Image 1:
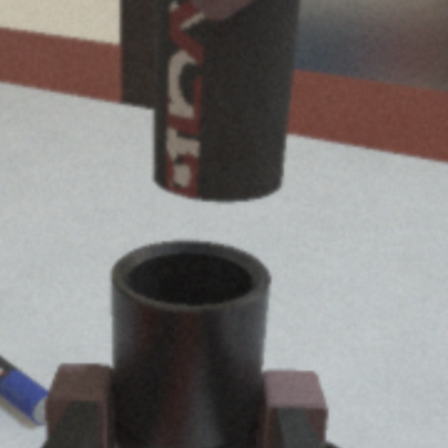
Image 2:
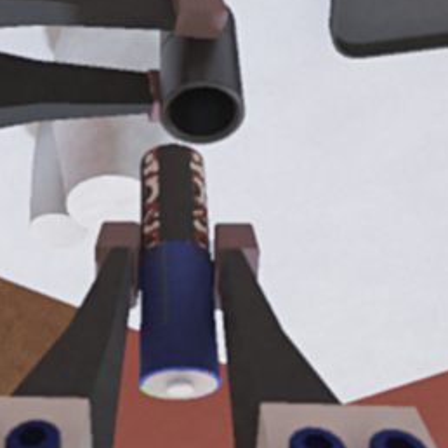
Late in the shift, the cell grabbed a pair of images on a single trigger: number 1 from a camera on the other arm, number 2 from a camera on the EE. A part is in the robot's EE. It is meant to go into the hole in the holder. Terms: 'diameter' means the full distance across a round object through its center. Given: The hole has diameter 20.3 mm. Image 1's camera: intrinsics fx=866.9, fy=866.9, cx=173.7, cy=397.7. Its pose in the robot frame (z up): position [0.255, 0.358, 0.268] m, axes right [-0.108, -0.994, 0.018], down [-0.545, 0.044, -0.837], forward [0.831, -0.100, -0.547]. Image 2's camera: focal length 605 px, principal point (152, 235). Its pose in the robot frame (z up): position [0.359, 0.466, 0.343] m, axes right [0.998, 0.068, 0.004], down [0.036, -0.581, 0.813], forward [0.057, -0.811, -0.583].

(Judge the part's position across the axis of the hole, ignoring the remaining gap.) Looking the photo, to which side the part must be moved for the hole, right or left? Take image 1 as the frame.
Left
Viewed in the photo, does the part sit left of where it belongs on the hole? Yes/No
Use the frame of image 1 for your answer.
No
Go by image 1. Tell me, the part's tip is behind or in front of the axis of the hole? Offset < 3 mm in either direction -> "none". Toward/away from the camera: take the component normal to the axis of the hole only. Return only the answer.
In front
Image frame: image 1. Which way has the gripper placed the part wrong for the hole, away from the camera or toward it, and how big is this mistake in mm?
Toward the camera, 9 mm.
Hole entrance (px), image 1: (190, 272)
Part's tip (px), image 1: (217, 181)
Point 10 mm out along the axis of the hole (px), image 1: (192, 213)
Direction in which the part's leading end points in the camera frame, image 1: [-0.03, 0.84, 0.54]
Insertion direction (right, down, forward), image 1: [-0.02, 0.83, 0.56]
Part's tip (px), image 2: (172, 164)
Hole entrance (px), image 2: (202, 115)
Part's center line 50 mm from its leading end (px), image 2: (178, 324)
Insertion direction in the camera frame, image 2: [0.01, -0.81, 0.58]
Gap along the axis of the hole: 0.018 m
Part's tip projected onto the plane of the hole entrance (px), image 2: (171, 119)
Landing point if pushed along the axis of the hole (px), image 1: (211, 297)
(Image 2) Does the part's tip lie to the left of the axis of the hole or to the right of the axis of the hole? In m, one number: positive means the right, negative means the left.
-0.009
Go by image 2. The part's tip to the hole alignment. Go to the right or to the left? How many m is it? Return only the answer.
Right, 0.009 m
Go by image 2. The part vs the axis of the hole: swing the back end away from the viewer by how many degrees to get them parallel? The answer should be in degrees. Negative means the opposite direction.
-1
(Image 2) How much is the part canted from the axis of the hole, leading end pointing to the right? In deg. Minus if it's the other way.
-1
